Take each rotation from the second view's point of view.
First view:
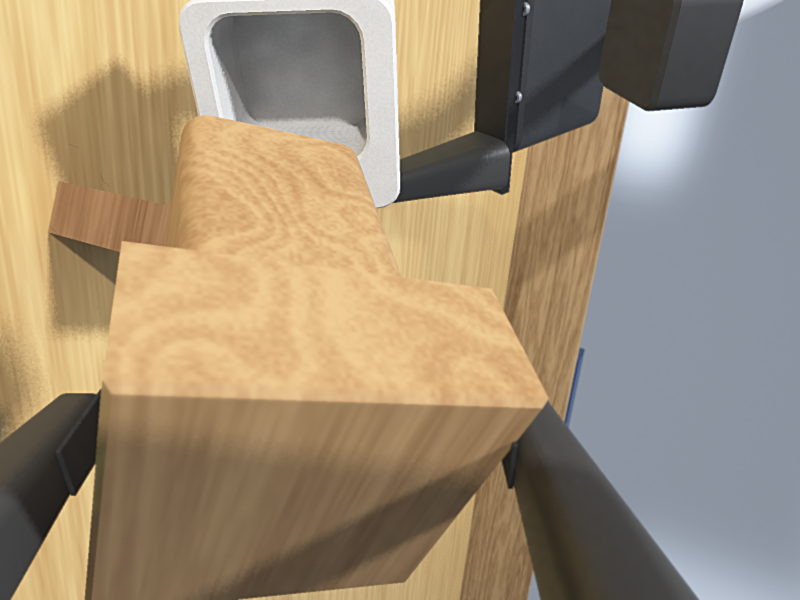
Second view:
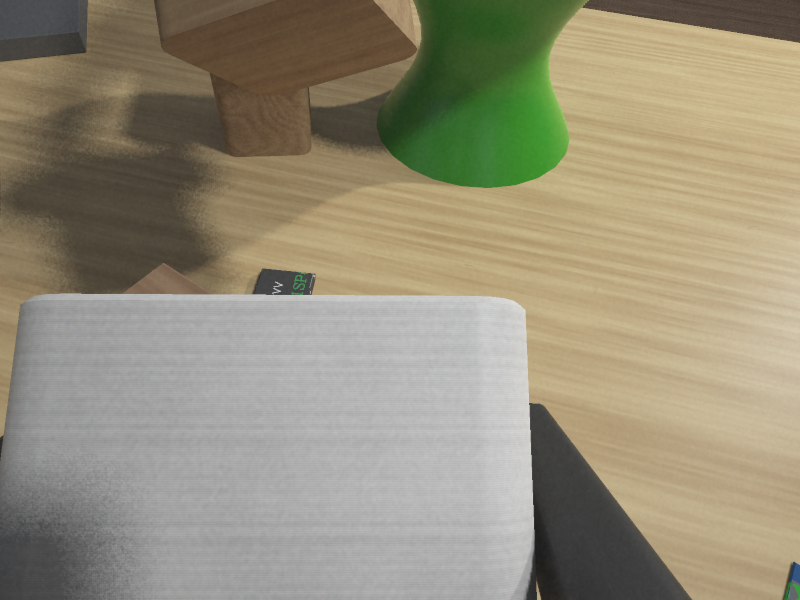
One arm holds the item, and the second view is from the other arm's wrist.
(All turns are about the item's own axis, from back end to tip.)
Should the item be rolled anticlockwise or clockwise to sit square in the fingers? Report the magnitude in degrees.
Clockwise, 21 degrees

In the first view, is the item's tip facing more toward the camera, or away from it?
Away
